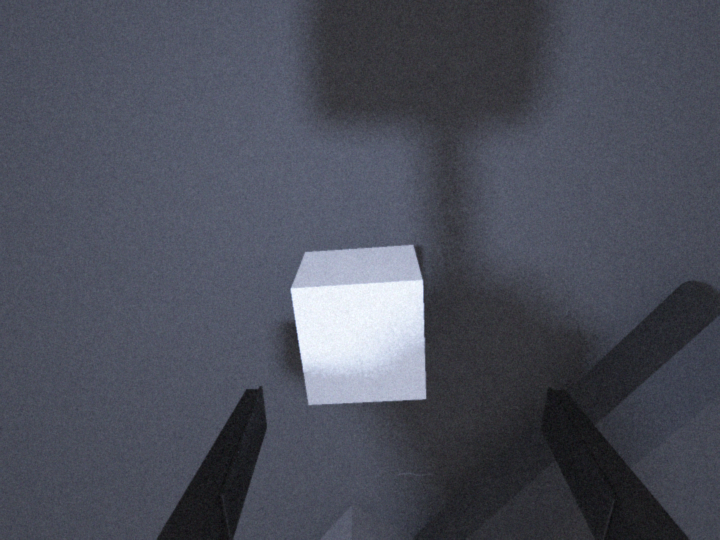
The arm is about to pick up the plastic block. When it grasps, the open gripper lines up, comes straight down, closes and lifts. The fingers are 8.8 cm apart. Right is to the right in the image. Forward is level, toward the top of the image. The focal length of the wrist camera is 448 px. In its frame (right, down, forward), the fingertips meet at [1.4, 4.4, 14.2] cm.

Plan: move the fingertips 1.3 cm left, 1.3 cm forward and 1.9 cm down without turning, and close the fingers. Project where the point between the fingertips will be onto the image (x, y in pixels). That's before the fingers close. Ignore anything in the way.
[364, 341]

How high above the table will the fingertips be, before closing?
2.7 cm

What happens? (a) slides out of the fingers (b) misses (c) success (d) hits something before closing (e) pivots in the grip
c
